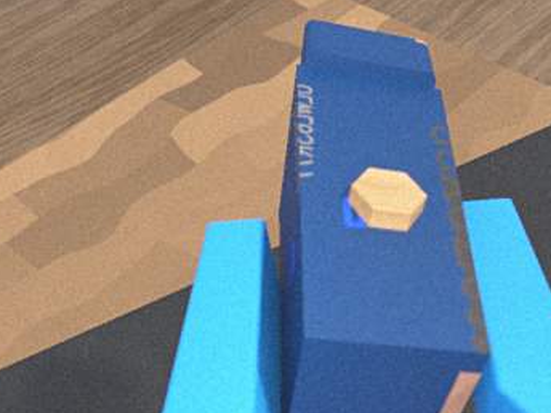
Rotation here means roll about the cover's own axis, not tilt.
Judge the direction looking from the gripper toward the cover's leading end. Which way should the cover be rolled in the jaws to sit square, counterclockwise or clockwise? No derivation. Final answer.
Counterclockwise
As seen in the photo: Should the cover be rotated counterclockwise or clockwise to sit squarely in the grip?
Counterclockwise
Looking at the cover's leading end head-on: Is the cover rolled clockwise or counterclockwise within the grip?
Counterclockwise
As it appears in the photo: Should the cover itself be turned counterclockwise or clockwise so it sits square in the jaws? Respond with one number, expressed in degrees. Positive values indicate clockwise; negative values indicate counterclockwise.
-15
